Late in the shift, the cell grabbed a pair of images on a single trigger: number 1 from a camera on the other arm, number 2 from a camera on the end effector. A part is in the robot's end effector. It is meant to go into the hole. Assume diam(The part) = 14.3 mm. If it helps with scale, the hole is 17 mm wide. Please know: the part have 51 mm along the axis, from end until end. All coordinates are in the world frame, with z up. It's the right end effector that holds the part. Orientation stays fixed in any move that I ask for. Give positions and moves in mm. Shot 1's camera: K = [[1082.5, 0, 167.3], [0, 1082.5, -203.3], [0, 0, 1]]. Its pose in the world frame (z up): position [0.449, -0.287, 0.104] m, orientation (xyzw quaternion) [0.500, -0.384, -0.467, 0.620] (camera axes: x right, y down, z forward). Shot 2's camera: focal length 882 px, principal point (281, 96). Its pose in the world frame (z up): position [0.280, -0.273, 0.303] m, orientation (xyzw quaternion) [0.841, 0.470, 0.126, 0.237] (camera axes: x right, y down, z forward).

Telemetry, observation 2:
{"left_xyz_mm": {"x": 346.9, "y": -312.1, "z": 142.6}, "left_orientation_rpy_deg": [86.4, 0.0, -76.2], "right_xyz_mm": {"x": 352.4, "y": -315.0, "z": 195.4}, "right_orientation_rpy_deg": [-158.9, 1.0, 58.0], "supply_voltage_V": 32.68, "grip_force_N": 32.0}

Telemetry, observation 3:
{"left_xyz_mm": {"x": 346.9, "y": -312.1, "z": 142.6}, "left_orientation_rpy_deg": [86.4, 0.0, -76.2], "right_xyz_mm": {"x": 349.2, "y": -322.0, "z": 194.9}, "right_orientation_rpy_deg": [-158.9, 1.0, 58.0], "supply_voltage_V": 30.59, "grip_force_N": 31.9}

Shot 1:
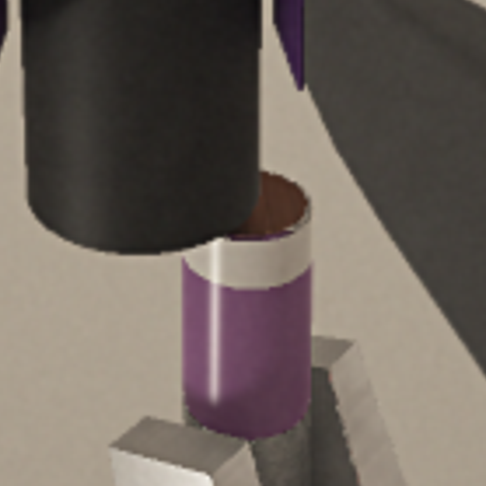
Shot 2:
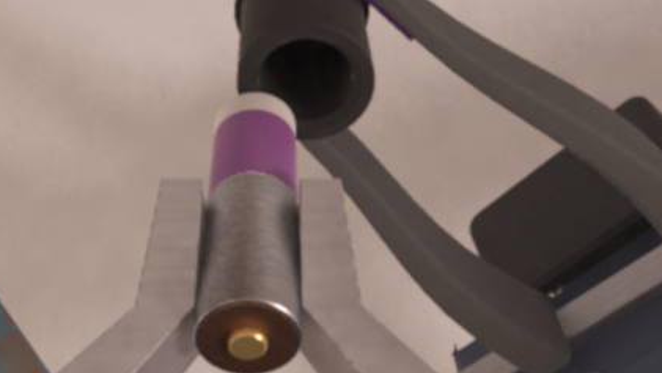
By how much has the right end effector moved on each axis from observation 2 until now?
{"x": -3.2, "y": -7.0, "z": -0.5}

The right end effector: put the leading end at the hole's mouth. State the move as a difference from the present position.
{"x": -1.1, "y": 11.2, "z": -2.7}

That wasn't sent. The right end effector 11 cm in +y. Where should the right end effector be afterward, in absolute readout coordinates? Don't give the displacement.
{"x": 349.2, "y": -212.0, "z": 194.9}
